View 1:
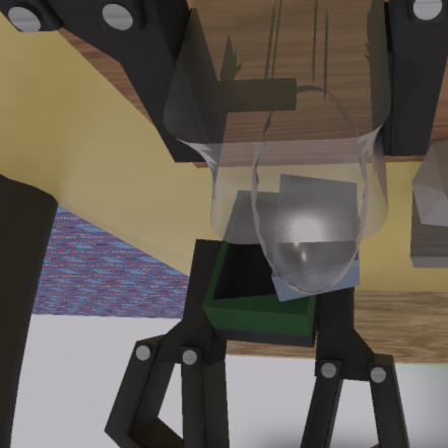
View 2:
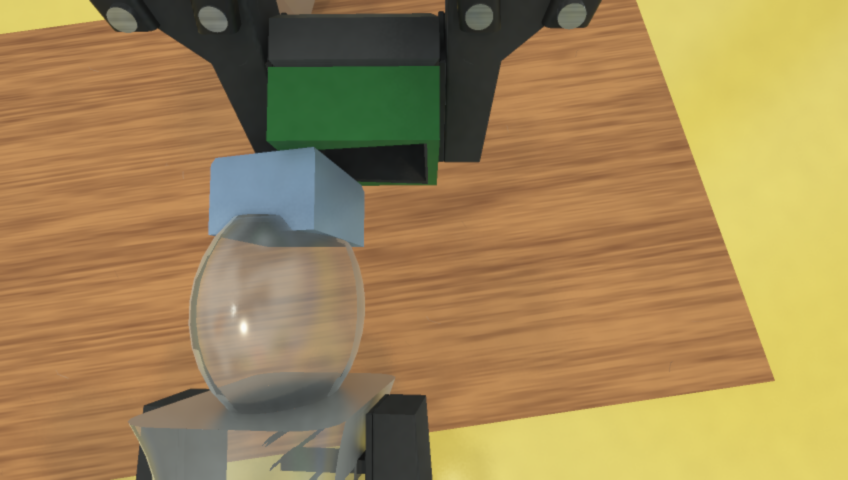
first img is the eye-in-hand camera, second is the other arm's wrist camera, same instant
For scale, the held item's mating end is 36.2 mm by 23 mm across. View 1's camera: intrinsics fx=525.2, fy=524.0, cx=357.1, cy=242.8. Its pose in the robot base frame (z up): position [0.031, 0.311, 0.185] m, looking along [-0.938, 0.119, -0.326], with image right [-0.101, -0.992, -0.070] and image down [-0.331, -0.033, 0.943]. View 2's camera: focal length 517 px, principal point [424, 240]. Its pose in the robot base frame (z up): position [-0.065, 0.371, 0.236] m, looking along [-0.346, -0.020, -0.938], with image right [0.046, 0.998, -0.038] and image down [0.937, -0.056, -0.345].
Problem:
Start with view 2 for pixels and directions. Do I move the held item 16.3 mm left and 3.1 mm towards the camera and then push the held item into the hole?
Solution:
No. That move goes the wrong way. Roll the held item 7° clockwise, as seen from its back end. Move the held item 16.3 mm right and 3.1 mm towards the camera. Then push it straight in.
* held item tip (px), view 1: [321, 250]
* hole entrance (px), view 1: [269, 247]
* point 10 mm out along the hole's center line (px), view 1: [263, 228]
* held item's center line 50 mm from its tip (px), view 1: [302, 131]
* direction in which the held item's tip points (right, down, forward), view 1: [0.03, 0.55, 0.83]
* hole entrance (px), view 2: [368, 167]
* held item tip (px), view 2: [293, 170]
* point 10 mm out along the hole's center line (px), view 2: [367, 212]
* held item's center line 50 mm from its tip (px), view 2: [288, 404]
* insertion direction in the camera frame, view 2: [0.00, -1.00, 0.08]
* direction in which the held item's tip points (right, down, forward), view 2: [-0.01, -0.99, 0.10]
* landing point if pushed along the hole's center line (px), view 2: [293, 167]
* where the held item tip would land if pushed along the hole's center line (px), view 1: [322, 251]
